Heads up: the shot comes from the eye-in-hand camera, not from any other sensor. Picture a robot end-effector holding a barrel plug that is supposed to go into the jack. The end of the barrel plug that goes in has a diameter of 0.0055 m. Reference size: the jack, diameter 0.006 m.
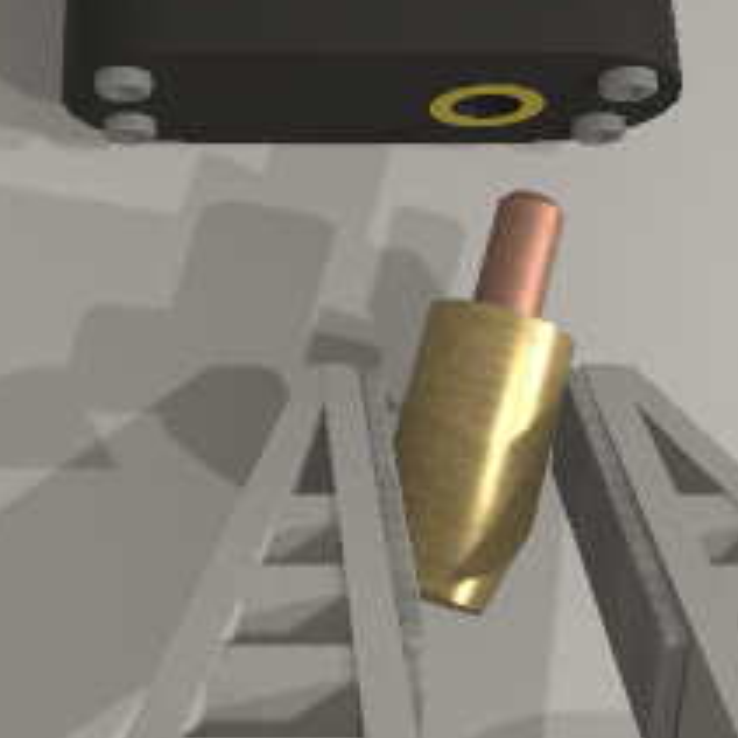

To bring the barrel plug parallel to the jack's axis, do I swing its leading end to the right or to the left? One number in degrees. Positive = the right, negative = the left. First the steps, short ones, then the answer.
Leading end at x=534, y=200
30 mm back along its center line: x=440, y=565
If it were straight, that would be at x=565, y=585
The difference has a component of 123.6 px to the left
At about 13.54 px/mm, that's 123.6 / 13.54 = 9.1 mm
Its tail end leans asin(9.1 / 30) = 18° that way, so its leading end points to the right
Answer: -18
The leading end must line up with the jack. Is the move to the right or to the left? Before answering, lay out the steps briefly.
Leading end at x=534, y=200, jack at x=486, y=106
Gap along the axis ≈ 8.2 mm
Pushed straight in, it lands at x=526, y=107
Its miss has a component of 39.3 px to the right
Scale that way ≈ 12.08 px/mm
Offset = 39.3 / 12.08 = 3.3 mm
Answer: Left
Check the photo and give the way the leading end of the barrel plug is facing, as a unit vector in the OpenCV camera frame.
[0.31, -0.88, 0.36]
